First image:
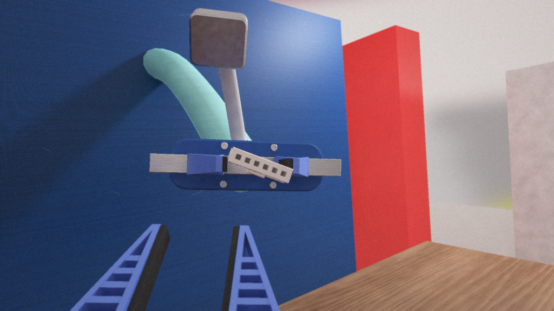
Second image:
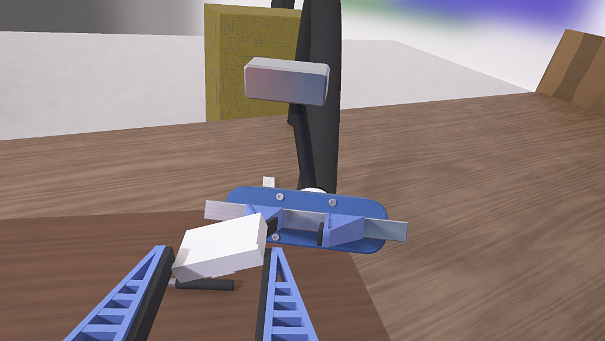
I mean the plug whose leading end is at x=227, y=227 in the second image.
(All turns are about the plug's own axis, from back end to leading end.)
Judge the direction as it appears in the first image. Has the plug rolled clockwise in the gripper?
Yes

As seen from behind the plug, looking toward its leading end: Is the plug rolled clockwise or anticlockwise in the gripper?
Anticlockwise

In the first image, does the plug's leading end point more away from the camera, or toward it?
Toward

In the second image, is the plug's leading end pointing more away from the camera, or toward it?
Away

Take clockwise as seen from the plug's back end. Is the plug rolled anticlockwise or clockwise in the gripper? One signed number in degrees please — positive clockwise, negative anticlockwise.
-19
